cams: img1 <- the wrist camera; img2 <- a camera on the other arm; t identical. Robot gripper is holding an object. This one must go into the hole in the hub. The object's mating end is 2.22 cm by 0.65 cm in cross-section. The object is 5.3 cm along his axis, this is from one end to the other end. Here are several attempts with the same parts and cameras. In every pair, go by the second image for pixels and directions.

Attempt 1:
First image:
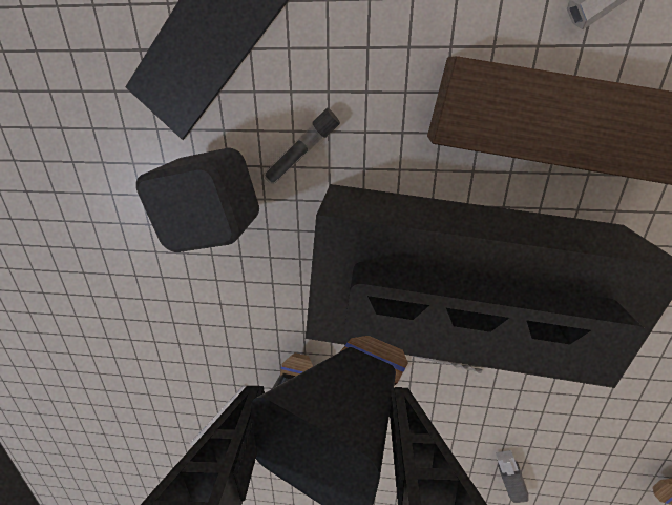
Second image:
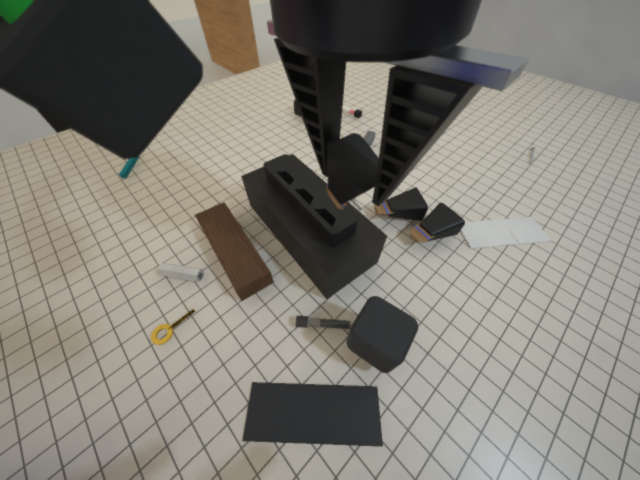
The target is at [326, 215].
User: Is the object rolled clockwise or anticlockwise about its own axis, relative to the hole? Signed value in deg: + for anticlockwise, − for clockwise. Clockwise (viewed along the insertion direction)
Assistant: 1

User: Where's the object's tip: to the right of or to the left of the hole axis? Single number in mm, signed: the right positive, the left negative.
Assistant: 6.2

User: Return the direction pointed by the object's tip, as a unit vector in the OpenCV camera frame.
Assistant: [-0.21, 0.29, 0.93]

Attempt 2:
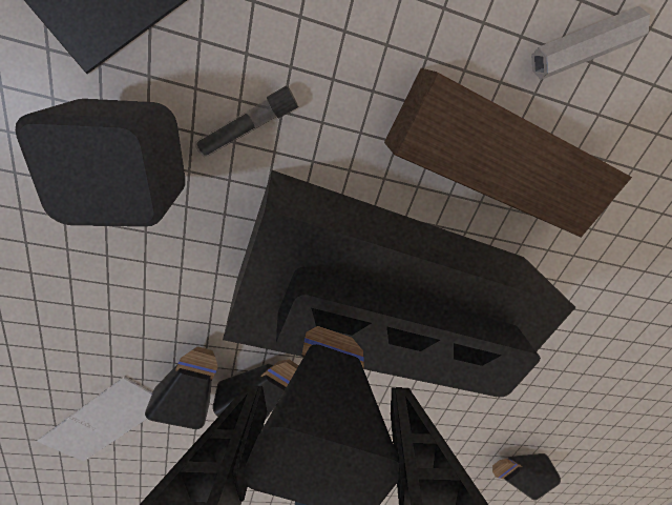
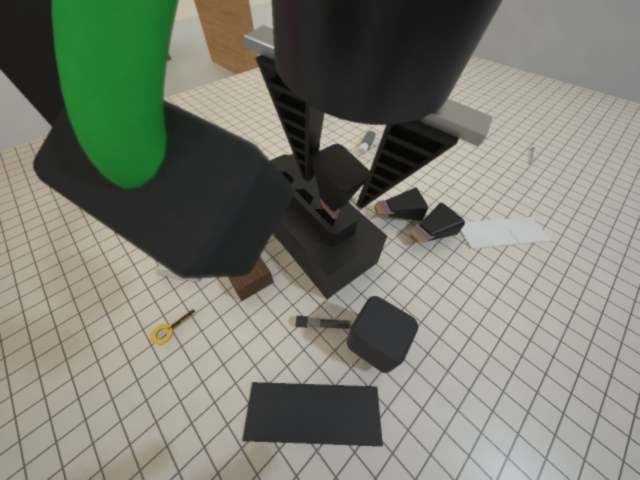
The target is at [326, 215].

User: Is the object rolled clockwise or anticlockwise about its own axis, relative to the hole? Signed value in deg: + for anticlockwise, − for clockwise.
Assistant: 1

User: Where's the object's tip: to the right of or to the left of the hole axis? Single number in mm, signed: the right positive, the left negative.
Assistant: 2.7

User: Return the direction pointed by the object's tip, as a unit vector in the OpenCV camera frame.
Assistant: [-0.10, 0.48, 0.87]

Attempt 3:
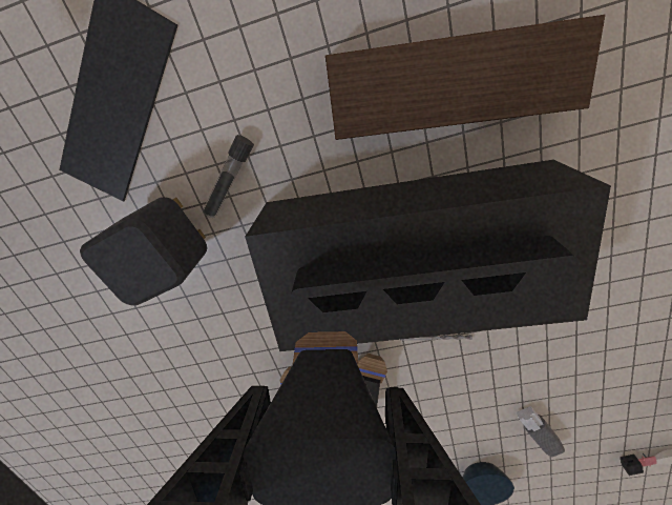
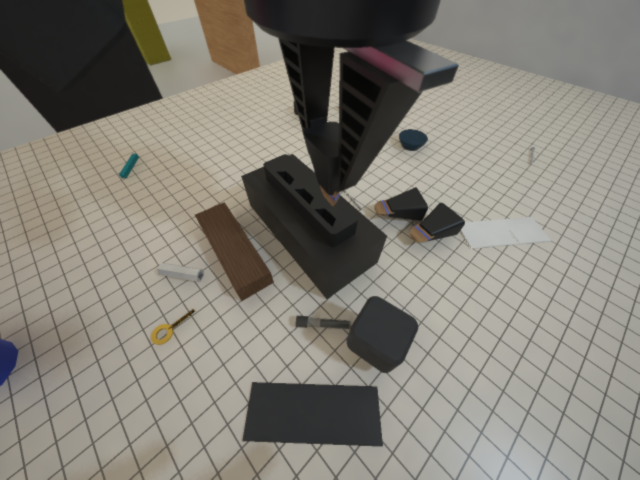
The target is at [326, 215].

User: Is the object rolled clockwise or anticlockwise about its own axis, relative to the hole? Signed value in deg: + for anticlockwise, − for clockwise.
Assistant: -7

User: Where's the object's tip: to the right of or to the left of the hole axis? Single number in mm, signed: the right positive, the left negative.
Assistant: 2.6

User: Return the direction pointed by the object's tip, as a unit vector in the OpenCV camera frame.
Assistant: [0.02, 0.61, 0.79]

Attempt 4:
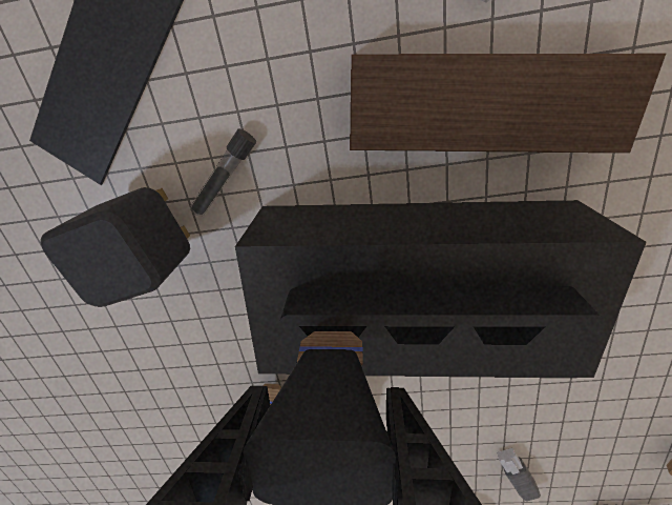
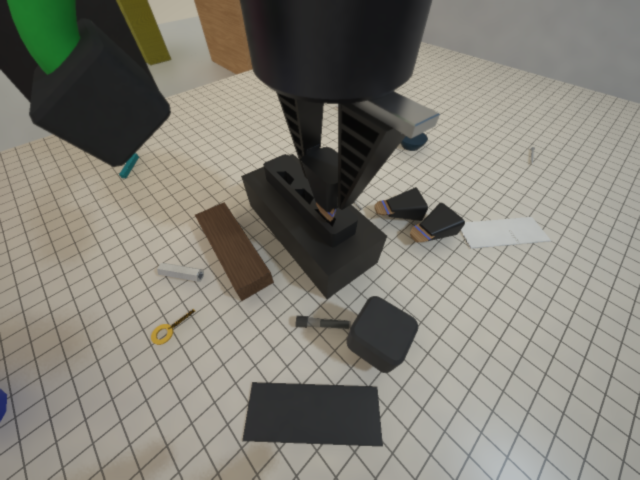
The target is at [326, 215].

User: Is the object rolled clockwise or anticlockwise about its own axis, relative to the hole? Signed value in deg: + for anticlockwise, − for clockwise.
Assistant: 0

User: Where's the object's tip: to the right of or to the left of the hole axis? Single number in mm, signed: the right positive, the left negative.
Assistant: 0.0

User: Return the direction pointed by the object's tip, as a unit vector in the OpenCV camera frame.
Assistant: [0.00, 0.59, 0.80]

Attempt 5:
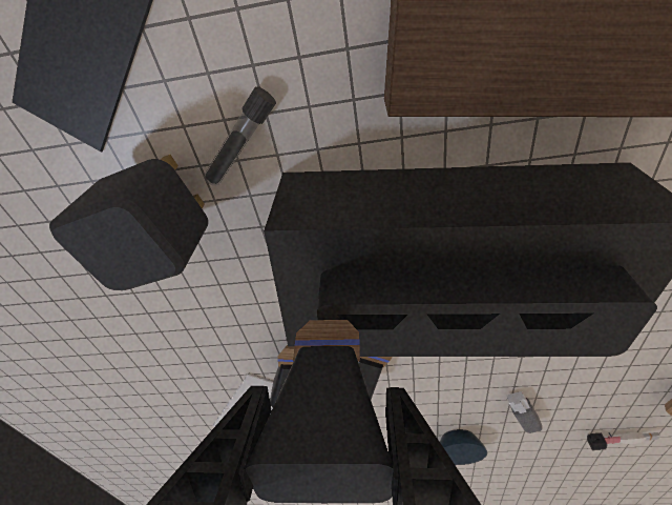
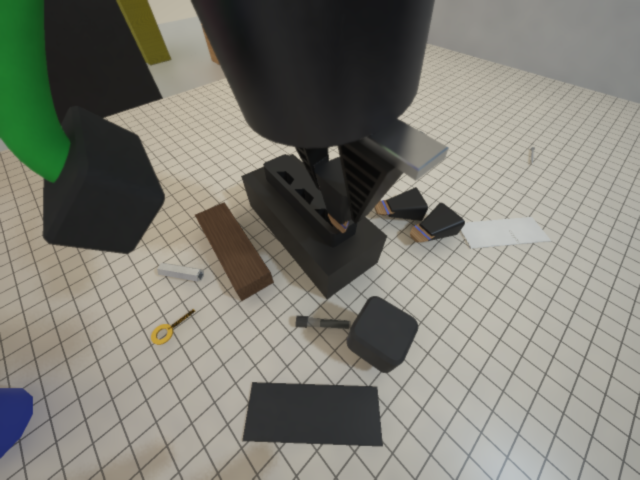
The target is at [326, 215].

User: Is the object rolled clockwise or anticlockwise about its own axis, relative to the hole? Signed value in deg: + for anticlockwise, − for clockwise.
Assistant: 0

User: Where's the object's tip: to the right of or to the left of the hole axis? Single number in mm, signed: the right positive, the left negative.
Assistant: 10.9

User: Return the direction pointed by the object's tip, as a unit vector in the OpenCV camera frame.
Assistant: [0.00, 0.61, 0.79]
